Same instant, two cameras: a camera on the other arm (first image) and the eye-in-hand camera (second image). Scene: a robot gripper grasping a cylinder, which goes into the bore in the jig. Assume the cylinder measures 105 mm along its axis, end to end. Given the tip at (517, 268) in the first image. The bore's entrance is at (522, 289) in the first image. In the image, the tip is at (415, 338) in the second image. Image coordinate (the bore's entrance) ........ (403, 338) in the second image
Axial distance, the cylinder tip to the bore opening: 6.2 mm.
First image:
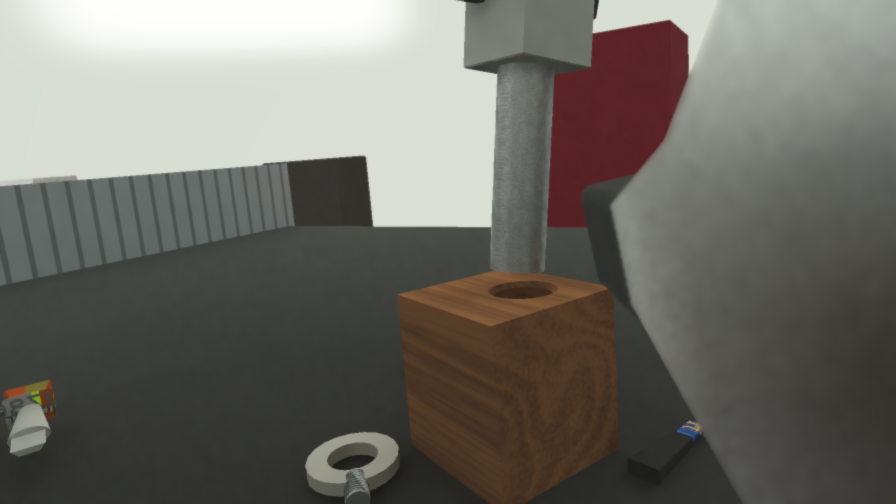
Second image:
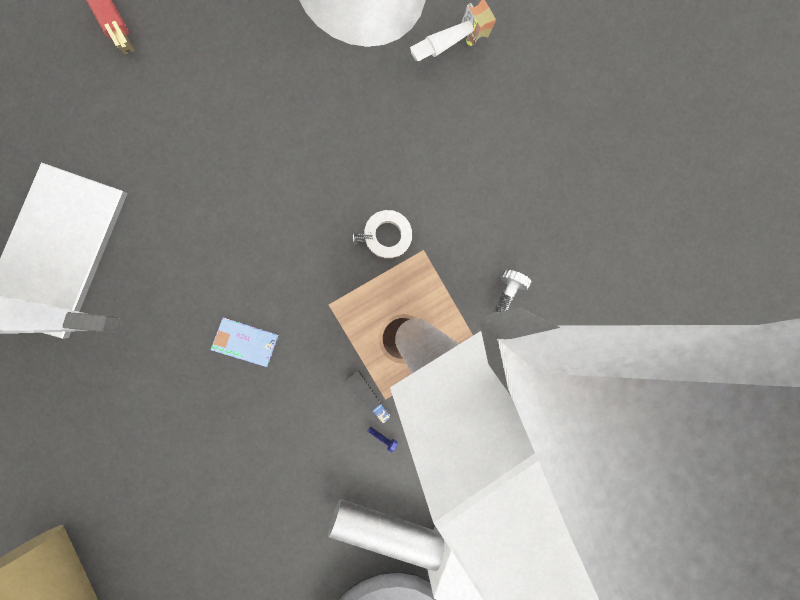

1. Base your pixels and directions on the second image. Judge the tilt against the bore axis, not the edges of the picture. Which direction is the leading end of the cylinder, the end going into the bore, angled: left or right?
left
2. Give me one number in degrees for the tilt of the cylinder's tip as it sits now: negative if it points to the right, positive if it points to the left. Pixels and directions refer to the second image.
+3°
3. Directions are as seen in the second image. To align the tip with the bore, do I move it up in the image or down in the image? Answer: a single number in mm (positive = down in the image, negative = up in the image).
+1
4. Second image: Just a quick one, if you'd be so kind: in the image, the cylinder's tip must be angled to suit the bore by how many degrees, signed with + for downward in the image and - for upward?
+7°
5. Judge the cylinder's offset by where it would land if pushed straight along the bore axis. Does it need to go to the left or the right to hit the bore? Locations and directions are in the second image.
left
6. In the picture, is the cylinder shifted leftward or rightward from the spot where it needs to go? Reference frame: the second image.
It's shifted rightward.
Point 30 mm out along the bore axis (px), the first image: (517, 202)
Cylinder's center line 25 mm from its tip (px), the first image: (520, 197)
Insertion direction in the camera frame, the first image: [0.08, 0.98, 0.16]
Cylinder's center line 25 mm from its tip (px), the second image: (429, 353)
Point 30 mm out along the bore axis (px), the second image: (413, 347)
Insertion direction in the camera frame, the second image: [-0.12, 0.02, 0.99]
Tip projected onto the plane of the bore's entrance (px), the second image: (413, 337)
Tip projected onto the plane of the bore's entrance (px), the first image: (518, 286)
